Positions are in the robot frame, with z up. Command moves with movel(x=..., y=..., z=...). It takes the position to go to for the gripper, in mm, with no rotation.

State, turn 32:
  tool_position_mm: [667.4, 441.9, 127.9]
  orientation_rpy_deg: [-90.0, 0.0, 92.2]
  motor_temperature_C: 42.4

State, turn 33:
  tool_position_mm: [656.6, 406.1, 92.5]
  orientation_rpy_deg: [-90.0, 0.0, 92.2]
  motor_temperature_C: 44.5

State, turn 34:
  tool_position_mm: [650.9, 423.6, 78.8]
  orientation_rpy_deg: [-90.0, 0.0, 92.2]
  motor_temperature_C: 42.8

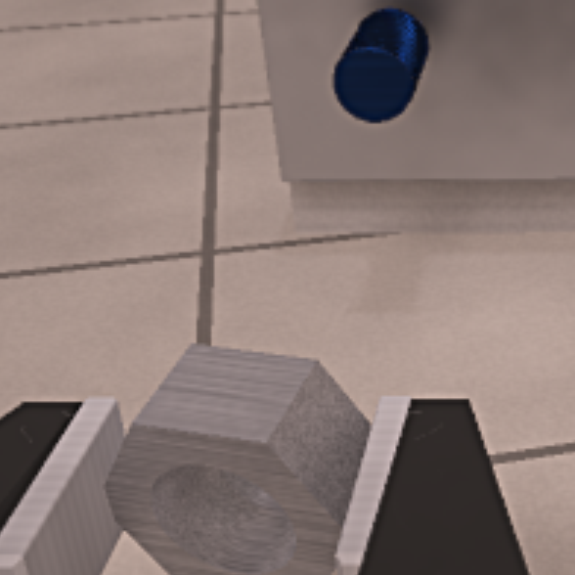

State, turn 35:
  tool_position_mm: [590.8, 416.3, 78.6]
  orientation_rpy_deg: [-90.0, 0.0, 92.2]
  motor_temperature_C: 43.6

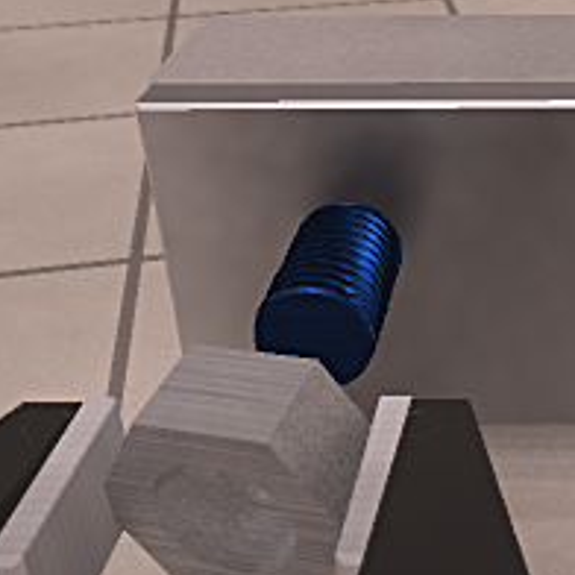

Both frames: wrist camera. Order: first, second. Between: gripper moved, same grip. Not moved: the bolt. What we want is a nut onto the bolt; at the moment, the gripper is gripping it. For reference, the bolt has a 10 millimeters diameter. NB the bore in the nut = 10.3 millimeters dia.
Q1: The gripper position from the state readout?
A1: [590.8, 416.3, 78.6]
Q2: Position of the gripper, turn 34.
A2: [650.9, 423.6, 78.8]
